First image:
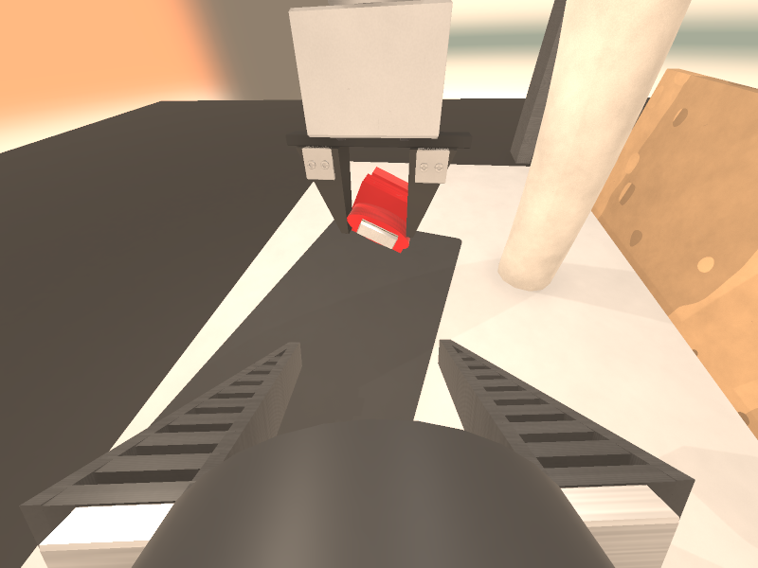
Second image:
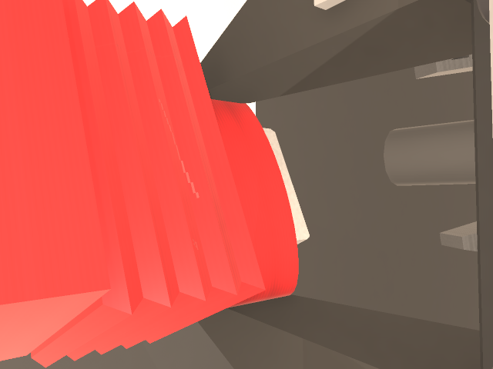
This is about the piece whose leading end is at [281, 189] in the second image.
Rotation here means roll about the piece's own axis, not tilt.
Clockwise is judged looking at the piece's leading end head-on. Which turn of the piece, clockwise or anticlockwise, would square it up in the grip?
anticlockwise

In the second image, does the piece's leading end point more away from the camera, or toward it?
away

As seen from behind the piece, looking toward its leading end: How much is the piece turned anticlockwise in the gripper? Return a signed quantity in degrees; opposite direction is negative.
+24

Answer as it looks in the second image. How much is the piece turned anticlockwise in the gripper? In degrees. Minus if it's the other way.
+24
